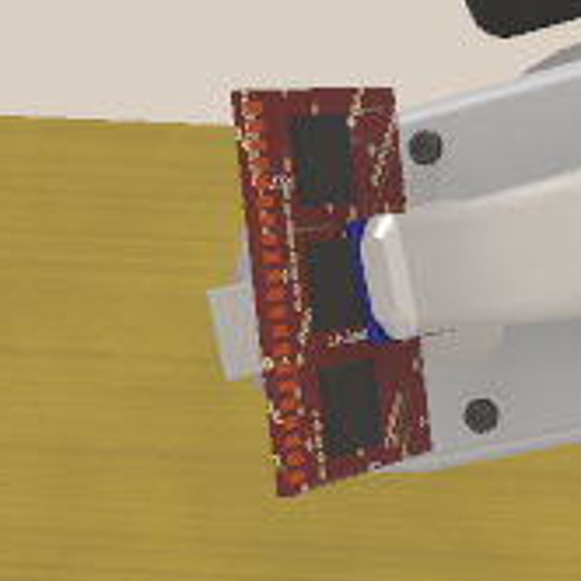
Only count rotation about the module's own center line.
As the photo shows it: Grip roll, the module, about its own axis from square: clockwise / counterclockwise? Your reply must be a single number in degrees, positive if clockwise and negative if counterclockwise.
7
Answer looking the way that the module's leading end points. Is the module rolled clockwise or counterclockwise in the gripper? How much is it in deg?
counterclockwise, 7 degrees
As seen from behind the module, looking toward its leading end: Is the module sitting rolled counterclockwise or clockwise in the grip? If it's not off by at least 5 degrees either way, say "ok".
counterclockwise
